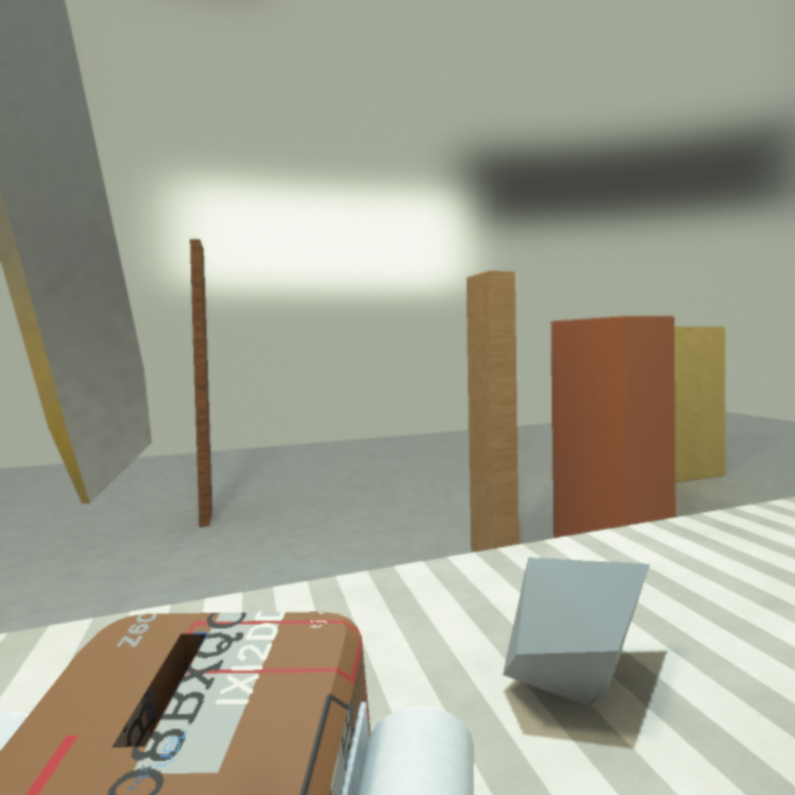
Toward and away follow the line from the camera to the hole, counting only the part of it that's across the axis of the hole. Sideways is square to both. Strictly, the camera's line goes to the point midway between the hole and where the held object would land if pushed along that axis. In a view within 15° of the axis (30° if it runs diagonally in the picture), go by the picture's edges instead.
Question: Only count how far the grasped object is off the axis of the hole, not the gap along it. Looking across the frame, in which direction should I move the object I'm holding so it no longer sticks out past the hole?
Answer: To the left.
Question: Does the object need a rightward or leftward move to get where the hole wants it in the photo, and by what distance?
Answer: Leftward, 0.7 mm
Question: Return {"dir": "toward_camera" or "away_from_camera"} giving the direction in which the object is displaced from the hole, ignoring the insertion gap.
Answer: {"dir": "toward_camera"}
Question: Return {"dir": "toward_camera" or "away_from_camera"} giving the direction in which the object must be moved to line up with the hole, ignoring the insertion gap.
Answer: {"dir": "away_from_camera"}
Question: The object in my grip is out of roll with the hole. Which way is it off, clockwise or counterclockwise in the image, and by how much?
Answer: Counterclockwise, by 2°.
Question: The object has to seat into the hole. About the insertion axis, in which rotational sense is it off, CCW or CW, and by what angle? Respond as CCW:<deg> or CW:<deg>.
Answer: CCW:2
